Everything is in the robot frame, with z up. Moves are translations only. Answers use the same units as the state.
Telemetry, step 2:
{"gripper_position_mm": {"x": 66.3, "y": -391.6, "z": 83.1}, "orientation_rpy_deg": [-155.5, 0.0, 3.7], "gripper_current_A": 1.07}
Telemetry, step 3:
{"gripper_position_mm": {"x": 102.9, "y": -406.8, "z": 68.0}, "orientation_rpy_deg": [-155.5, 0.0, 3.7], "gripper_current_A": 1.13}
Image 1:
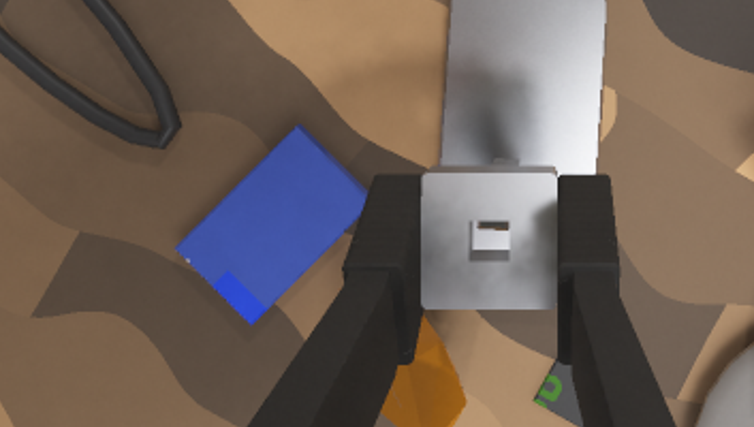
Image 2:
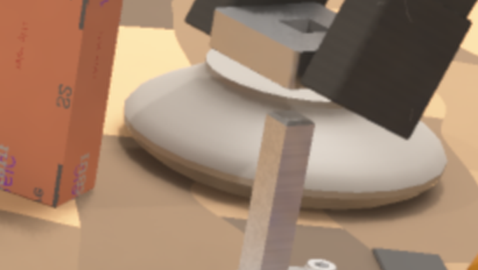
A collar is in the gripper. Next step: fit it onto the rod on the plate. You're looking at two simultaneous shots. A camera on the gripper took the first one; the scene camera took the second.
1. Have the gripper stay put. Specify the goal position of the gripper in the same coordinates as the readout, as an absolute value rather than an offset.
{"x": 102.9, "y": -406.8, "z": 68.0}
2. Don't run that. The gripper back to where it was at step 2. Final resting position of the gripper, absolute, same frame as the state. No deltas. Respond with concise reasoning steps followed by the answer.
Now at {"x": 102.9, "y": -406.8, "z": 68.0}
Move by {"x": -36.6, "y": 15.2, "z": 15.1}
x: 102.9 - 36.6 = 66.3
y: -406.8 + 15.2 = -391.6
z: 68.0 + 15.1 = 83.1
Answer: {"x": 66.3, "y": -391.6, "z": 83.1}
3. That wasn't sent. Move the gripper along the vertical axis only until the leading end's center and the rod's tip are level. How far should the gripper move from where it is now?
{"x": 0.0, "y": 0.0, "z": -10.1}
